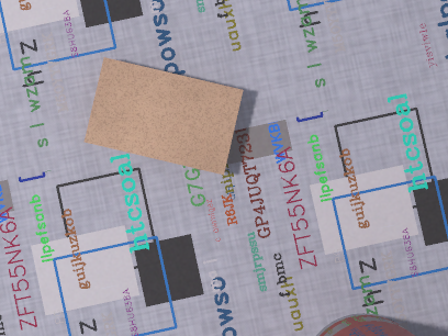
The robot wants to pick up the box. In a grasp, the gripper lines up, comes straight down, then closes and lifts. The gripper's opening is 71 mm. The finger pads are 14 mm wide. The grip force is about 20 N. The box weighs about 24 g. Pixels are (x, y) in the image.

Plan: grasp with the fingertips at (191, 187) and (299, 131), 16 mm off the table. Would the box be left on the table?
Yes.
